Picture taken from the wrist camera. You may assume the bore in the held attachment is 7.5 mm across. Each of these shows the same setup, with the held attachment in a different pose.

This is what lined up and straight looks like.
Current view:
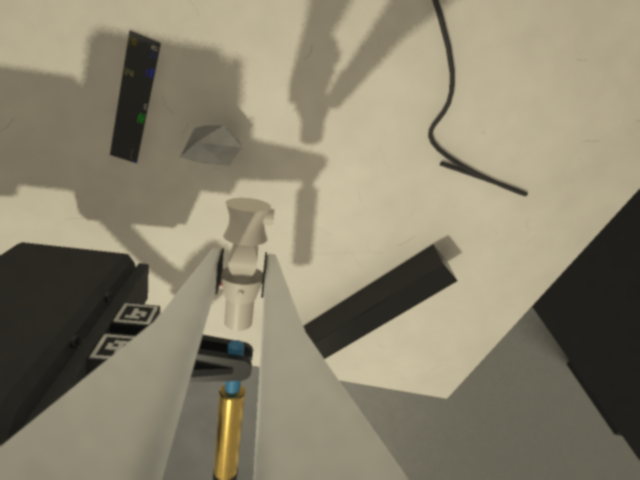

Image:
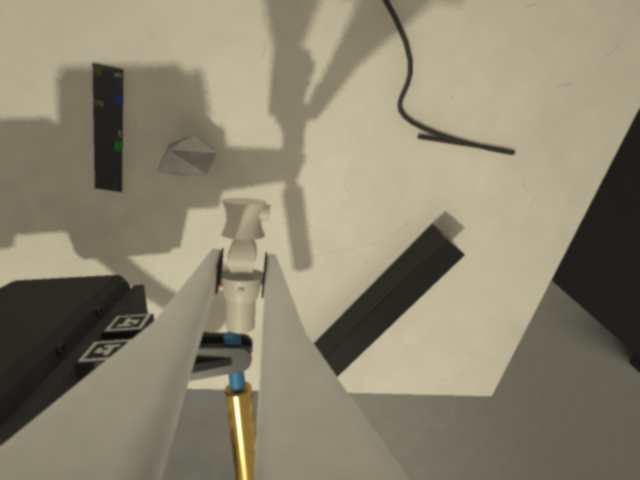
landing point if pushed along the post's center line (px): (240, 331)

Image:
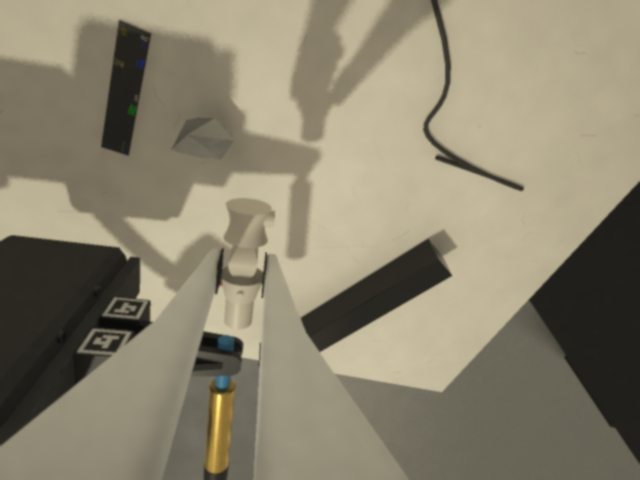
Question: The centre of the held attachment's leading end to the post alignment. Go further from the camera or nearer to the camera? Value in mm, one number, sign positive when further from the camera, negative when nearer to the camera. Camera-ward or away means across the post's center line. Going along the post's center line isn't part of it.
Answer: -0.9
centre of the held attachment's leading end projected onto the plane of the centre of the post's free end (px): (236, 336)
